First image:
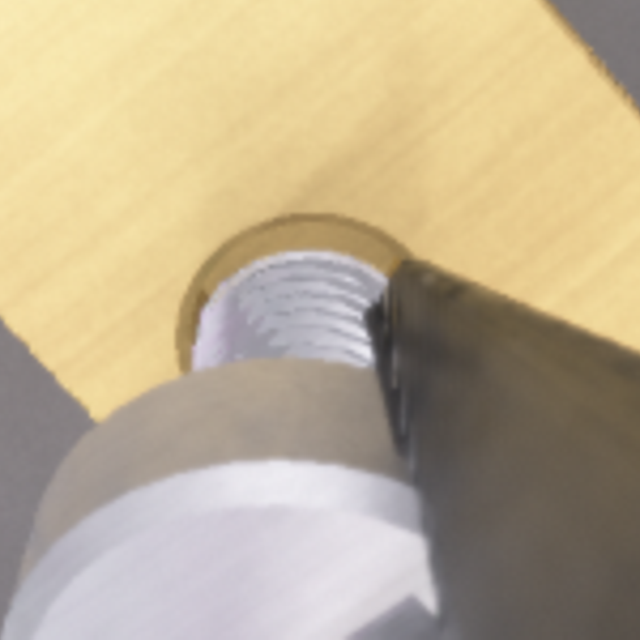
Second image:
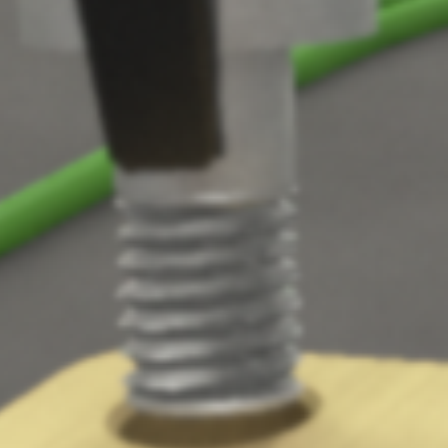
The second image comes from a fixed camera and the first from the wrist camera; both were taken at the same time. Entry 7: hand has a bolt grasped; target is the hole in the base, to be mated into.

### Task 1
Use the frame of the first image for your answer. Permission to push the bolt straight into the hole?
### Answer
Not yet. Tilt the bolt's rear end 6.0 degrees right and 4.2 degrees closer to the camera, pivoting on its leading end. Then push it straight in.
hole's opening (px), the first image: [309, 337]
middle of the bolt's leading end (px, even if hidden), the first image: [309, 343]
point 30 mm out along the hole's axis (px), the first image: [340, 519]
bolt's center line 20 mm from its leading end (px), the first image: [299, 482]
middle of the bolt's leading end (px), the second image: [213, 399]
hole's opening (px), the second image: [213, 411]
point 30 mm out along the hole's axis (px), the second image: [183, 78]
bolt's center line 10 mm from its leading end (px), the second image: [209, 286]
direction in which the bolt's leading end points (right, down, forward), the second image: [0.02, 0.99, 0.12]
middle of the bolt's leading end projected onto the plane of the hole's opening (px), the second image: [214, 411]
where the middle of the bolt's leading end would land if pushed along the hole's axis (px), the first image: [308, 337]
